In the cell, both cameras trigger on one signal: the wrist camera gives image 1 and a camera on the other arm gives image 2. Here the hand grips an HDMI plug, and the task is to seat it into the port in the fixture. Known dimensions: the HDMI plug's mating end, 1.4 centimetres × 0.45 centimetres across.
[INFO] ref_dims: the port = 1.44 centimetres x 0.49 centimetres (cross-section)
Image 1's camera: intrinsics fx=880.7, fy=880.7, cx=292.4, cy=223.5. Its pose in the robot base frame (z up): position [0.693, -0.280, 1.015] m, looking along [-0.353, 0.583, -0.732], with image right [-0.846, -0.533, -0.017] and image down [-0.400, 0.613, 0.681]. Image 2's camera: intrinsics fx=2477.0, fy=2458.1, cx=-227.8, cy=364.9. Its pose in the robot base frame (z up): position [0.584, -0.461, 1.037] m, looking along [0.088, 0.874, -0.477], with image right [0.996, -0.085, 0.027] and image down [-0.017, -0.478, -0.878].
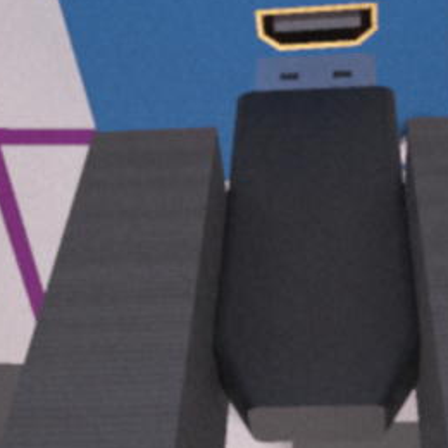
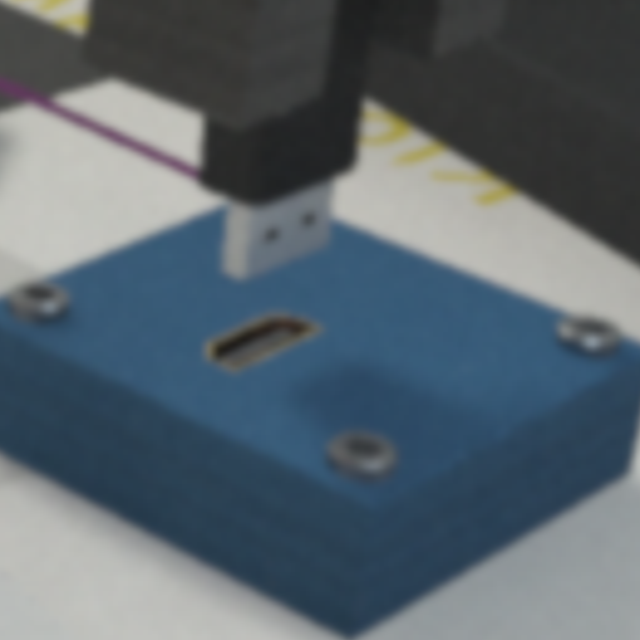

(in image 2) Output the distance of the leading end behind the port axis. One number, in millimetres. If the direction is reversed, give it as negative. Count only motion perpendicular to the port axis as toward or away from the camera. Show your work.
Image 2: leading end at [269, 257], port at [258, 339]
Image 1: leading end at [316, 69], port at [317, 27]
Let g be the gap along the axis, d the offset away from image 2's camera, and s the offset to the right in image 2
s ≈ 0.0 mm
In image 2 it looks 8.9 mm out along the axis: 0.89 g + 0.45 d = 8.9
In image 1 it looks -0.1 mm across the axis (right is positive): -0.79 d - 0.62 s = -0.1
Solving: g = 9.9 mm, d = 0.1 mm
So: 0.1
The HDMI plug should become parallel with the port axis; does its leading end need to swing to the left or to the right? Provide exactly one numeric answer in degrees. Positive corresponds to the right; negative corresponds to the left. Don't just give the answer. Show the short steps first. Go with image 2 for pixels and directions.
Leading end at [269, 257]
10 mm back along its center line: [278, 170]
If it were straight, that would be at [281, 172]
The difference has a component of 3.2 px to the left
At about 9.76 px/mm, that's 3.2 / 9.76 = 0.3 mm
Its back end leans asin(0.3 / 10) = 2° that way, so its leading end points to the right
So: -2
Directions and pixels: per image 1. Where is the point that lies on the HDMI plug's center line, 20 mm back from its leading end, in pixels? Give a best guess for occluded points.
[316, 180]
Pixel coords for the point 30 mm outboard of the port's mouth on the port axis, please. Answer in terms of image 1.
[318, 174]
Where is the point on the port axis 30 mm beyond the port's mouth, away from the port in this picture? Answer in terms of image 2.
[293, 82]
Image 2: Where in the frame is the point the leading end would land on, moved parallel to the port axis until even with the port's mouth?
[258, 339]
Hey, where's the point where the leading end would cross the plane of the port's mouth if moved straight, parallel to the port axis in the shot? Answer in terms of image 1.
[316, 27]
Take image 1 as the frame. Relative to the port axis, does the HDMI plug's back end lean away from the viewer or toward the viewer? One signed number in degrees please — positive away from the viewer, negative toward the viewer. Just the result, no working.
2
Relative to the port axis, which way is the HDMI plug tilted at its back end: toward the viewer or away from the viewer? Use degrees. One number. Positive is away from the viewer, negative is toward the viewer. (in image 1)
2
